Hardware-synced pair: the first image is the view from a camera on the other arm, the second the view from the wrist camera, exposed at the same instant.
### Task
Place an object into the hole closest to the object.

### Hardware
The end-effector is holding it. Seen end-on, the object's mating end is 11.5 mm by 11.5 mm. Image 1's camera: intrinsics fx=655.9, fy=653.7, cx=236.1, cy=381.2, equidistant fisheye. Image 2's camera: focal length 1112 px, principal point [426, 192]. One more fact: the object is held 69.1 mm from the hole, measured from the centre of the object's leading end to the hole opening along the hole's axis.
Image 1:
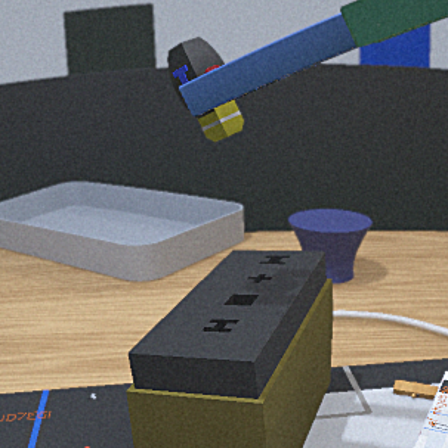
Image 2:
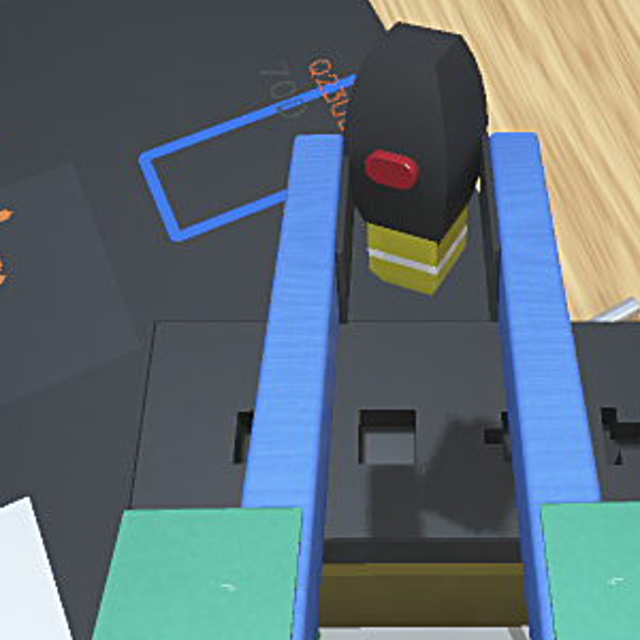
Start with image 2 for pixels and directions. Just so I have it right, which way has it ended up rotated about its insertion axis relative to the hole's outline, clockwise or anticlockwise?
Clockwise

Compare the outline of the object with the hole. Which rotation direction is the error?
Clockwise

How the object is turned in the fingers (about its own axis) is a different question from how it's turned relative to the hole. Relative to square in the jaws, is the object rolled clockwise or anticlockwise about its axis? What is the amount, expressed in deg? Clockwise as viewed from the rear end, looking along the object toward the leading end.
25.6 degrees clockwise

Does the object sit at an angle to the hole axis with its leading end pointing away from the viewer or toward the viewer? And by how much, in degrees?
19.7 degrees toward

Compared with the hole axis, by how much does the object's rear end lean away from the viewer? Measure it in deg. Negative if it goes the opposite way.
19.7

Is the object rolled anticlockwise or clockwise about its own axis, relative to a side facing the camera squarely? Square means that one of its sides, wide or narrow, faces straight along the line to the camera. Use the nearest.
clockwise

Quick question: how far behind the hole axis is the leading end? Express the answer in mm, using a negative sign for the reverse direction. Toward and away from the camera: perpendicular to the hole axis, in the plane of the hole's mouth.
0.3

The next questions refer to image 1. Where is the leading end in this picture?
[228, 135]

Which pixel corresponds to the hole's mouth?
[241, 299]

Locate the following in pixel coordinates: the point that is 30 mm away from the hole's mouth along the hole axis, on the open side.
[234, 232]

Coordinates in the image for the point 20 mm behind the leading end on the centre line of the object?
[206, 91]

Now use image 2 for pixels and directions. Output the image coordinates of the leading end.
[418, 272]

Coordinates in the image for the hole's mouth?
[387, 436]

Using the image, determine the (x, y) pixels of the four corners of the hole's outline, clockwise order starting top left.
[359, 410], [415, 409], [415, 464], [357, 464]

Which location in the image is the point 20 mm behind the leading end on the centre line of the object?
[417, 170]

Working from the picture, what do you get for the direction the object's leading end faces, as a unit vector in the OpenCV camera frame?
[0.01, 0.81, 0.59]

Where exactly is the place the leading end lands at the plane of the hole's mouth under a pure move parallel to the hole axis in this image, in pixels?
[412, 435]

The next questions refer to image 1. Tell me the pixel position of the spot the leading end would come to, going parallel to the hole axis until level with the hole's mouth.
[245, 295]

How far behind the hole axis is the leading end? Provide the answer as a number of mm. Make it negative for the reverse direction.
5.2
